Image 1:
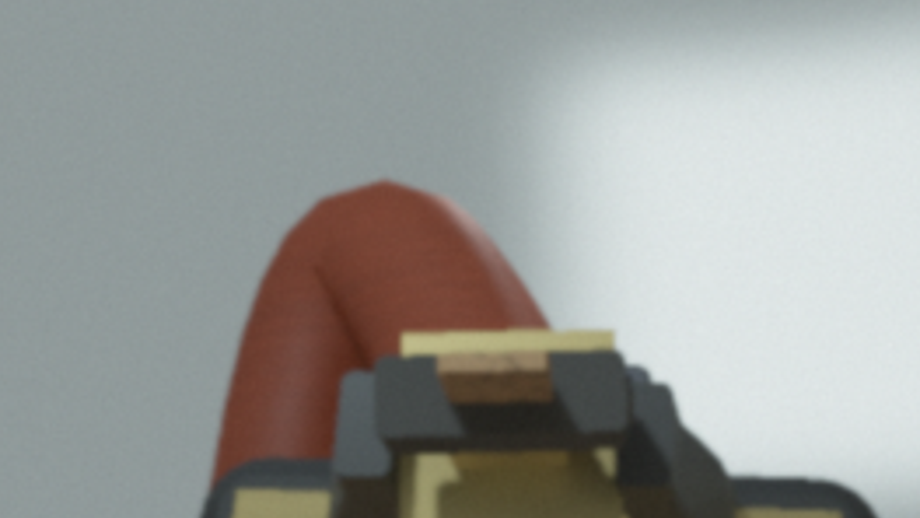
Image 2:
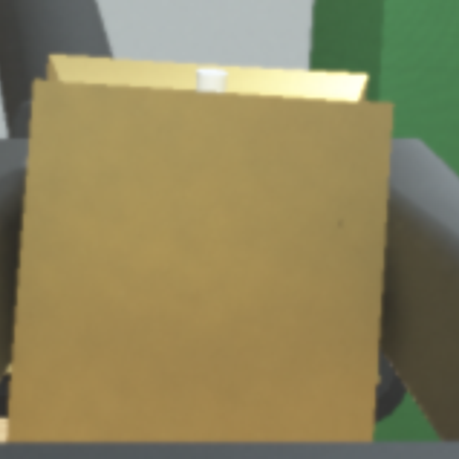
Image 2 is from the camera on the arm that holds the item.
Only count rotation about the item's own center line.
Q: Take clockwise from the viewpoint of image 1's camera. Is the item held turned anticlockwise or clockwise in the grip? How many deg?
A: anticlockwise, 4.1°

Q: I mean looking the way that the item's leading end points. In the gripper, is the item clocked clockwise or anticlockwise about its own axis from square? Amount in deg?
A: clockwise, 4.1°

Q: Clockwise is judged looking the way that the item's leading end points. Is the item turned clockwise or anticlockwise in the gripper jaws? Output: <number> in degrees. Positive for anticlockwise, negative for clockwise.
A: -4.1
